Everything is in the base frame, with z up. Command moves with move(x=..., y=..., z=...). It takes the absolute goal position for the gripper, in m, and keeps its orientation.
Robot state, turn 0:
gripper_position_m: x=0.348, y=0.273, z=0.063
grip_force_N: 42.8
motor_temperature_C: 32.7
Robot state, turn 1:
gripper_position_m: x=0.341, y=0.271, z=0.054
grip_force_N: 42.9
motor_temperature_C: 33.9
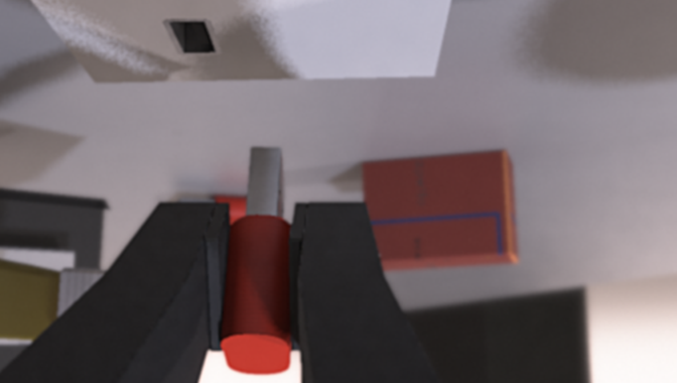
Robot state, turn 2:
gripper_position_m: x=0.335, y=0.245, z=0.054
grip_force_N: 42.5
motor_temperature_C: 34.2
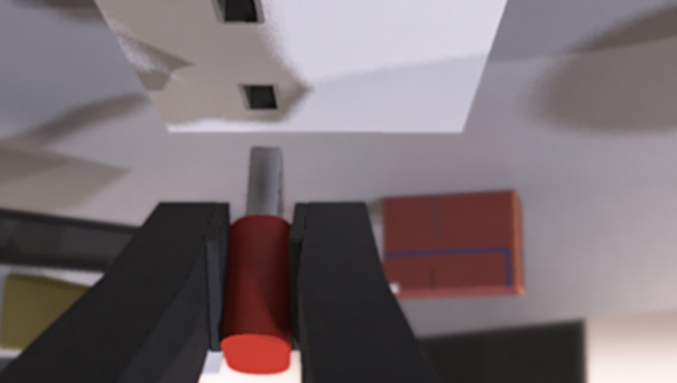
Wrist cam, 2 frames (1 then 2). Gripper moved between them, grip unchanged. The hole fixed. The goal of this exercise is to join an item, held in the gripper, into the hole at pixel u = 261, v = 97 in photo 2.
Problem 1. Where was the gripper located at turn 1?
x=0.341, y=0.271, z=0.054

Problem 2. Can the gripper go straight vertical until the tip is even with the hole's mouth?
move(x=0.335, y=0.245, z=0.039)

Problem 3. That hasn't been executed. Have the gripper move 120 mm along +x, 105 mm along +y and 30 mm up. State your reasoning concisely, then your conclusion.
Now at x=0.335, y=0.245, z=0.054
Move by x=0.120, y=0.105, z=0.030
x: 0.335 + 0.120 = 0.455
y: 0.245 + 0.105 = 0.350
z: 0.054 + 0.030 = 0.084
So: move(x=0.455, y=0.350, z=0.084)
